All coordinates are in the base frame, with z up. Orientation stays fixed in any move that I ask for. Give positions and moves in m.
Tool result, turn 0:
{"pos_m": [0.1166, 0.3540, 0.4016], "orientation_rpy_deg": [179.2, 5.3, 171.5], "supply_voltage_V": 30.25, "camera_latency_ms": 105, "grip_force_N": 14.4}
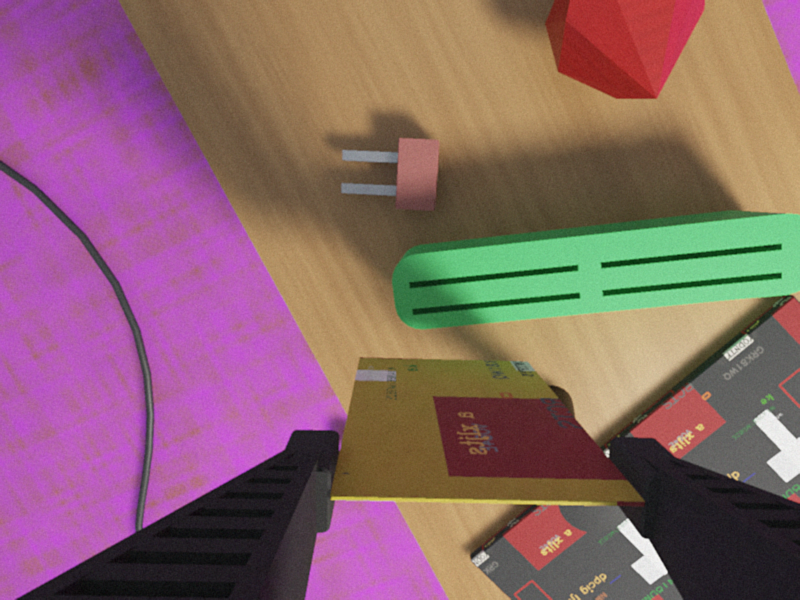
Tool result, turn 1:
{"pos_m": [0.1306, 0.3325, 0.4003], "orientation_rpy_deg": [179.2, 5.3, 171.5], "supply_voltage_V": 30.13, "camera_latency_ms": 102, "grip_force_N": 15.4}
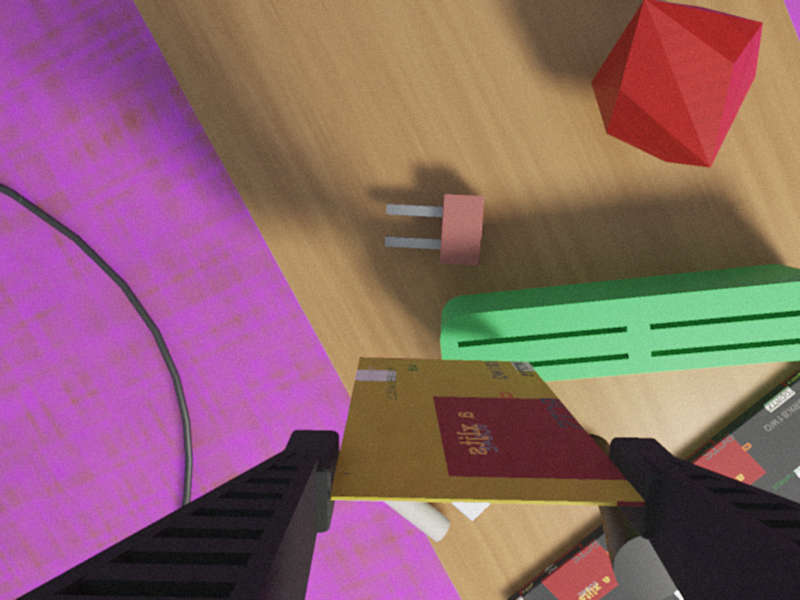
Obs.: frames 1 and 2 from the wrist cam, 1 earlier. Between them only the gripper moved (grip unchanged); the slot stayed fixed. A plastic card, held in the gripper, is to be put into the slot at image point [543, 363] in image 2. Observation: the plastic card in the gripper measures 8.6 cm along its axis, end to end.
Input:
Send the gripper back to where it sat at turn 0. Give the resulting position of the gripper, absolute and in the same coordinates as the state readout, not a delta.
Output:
[0.1166, 0.3540, 0.4016]
